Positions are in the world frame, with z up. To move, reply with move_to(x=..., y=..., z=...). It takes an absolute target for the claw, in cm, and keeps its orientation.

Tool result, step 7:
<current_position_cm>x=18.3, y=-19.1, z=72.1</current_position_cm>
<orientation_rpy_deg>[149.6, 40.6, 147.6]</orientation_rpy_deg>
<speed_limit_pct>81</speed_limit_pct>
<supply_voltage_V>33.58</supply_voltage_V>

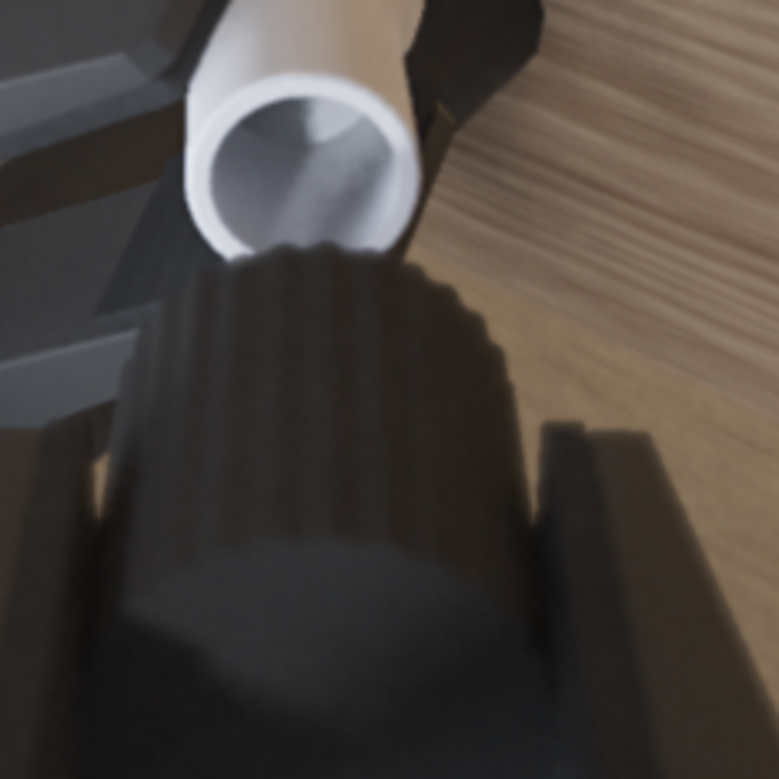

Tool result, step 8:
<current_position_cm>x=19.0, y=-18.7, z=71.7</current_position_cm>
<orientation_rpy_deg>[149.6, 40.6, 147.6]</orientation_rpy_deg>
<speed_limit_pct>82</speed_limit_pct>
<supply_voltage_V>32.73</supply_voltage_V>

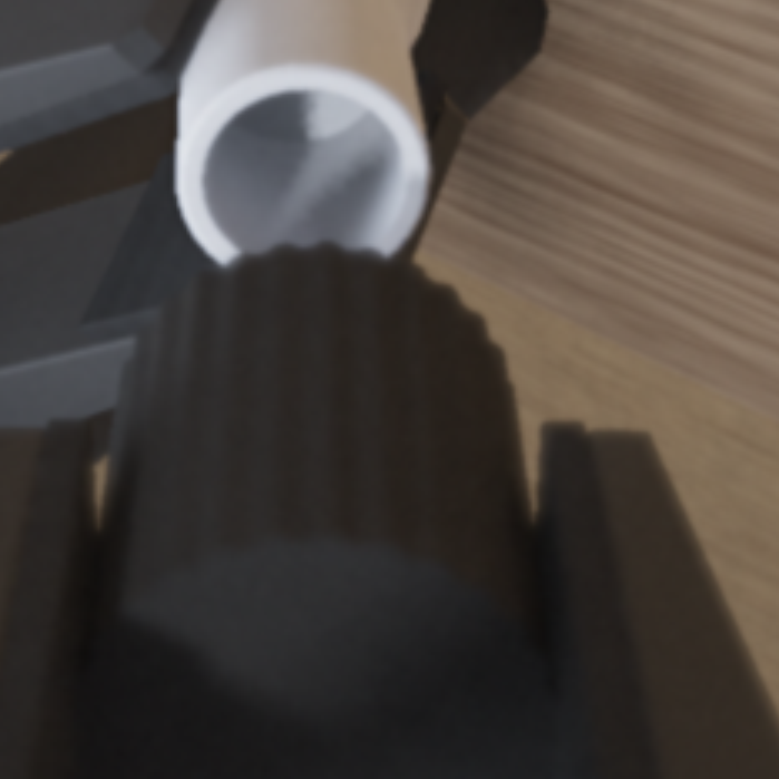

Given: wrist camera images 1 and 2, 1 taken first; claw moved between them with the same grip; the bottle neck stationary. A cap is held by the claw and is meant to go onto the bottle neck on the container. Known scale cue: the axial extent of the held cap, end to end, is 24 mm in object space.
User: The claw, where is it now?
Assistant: x=19.0, y=-18.7, z=71.7
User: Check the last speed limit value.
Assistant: 82%
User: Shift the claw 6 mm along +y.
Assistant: move_to(x=19.0, y=-18.1, z=71.7)
